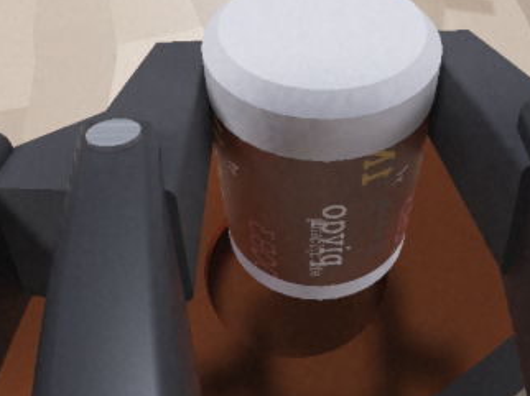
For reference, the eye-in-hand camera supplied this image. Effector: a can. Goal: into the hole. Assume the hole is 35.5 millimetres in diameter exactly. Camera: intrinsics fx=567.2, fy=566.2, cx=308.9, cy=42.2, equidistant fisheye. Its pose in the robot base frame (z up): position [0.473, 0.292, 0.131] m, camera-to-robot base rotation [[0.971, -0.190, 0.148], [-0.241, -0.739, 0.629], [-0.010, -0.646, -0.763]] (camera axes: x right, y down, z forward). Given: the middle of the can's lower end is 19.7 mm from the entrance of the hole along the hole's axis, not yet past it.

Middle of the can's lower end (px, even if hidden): (316, 230)
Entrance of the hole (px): (295, 268)
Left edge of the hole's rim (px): (204, 270)
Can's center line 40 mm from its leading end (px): (322, 23)
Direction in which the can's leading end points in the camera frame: [-0.01, 0.81, 0.58]
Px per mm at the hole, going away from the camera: 4.9
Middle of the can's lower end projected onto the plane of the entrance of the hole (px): (316, 266)
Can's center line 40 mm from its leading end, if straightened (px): (316, 86)

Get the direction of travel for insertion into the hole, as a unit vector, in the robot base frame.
[0.00, 0.00, -1.00]

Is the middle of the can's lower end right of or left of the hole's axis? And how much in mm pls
Right, 4 mm

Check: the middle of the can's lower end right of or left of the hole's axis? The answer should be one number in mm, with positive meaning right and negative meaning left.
+4

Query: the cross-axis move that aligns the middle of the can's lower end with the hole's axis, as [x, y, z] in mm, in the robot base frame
[-3.9, 0.6, 0.0]

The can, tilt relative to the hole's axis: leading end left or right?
Left

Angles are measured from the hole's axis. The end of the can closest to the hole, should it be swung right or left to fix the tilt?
It should be swung right.

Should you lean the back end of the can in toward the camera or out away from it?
toward

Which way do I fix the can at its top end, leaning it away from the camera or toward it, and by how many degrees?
Toward the camera, 14°
